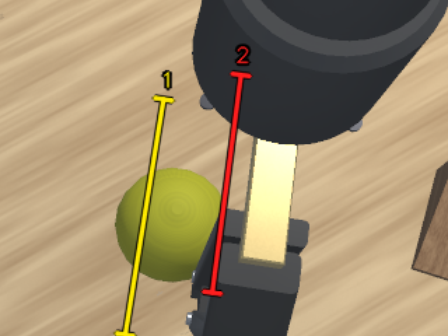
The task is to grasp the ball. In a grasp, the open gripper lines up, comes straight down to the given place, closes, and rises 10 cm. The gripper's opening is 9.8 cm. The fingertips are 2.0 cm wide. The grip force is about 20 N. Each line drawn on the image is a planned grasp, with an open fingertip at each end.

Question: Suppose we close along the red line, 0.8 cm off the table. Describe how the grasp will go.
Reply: A finger catches its edge, and pushes it aside.
